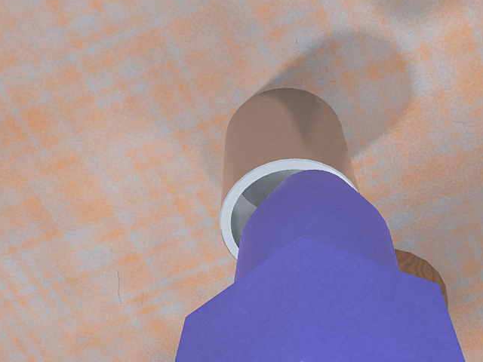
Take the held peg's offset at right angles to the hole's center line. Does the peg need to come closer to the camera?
No.
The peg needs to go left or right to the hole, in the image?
Left
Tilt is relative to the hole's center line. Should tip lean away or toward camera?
toward
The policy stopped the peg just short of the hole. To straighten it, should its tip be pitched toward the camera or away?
Its tip should be pitched toward the camera.
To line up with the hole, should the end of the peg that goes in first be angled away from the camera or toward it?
toward
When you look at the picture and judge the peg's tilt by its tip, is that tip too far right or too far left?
The tip is too far right.
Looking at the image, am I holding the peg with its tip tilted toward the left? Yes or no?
No
